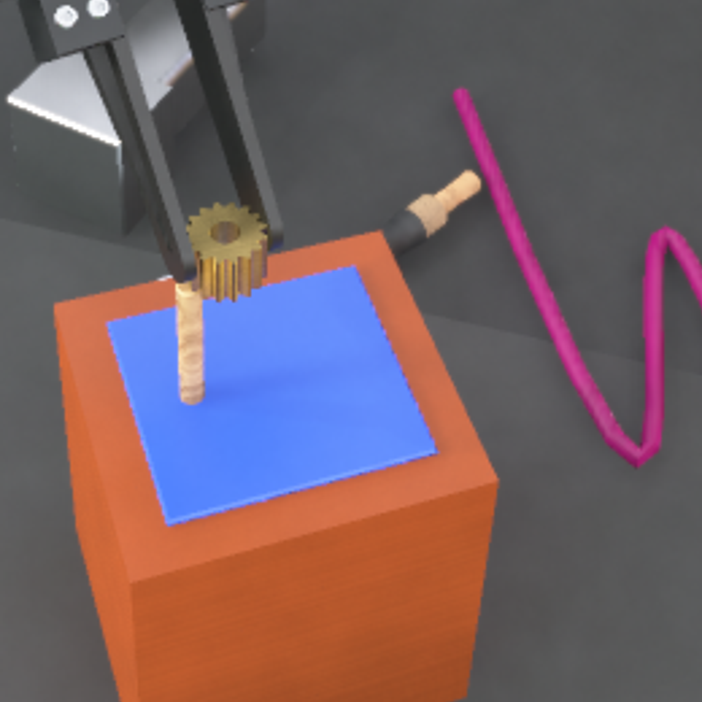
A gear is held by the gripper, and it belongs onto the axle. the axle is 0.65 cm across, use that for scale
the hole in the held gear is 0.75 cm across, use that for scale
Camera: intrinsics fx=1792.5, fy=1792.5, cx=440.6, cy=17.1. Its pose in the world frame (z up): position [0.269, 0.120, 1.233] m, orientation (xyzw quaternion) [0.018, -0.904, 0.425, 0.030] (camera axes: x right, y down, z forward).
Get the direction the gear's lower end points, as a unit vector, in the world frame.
[0.00, 0.00, -1.00]
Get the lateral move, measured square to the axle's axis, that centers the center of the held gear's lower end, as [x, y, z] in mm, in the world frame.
[8.5, 4.9, 0.0]
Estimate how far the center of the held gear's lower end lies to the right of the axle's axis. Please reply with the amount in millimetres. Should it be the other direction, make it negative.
9
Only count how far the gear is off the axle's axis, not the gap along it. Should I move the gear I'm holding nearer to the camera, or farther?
I should move it nearer.
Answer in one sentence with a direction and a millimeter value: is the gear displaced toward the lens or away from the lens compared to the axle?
It is displaced 4 mm away from the lens.
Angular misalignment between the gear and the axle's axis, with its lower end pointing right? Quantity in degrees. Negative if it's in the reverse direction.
0
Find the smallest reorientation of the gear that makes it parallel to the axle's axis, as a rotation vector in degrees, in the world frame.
[0, 0, 0]
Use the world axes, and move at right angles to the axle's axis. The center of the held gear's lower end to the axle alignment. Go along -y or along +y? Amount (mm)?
+y, 5 mm
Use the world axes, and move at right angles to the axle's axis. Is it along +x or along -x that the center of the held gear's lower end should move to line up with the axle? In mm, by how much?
+x, 8 mm
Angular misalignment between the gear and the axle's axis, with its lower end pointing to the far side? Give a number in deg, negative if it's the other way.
0
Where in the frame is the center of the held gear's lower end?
(225, 271)
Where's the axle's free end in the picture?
(189, 285)
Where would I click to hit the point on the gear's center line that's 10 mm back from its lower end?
(225, 244)
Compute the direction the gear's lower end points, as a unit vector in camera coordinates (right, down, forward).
[-0.07, 0.77, 0.64]
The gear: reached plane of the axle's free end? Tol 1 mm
yes
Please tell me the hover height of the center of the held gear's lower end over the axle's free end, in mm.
0 mm
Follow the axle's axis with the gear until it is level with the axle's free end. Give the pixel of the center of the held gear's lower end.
(225, 272)
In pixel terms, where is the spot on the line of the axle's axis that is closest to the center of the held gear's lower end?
(189, 284)
